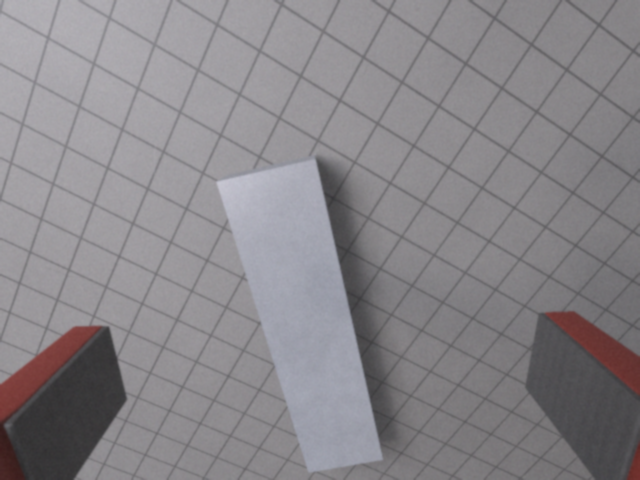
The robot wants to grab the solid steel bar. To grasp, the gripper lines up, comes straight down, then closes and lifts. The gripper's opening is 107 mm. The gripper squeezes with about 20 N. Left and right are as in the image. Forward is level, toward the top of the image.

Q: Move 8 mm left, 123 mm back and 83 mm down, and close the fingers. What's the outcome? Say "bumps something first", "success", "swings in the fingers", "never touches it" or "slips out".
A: swings in the fingers

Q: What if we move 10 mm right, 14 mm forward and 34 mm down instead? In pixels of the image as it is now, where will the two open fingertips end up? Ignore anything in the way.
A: (194, 262) and (512, 253)

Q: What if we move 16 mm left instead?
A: (56, 363) and (468, 351)
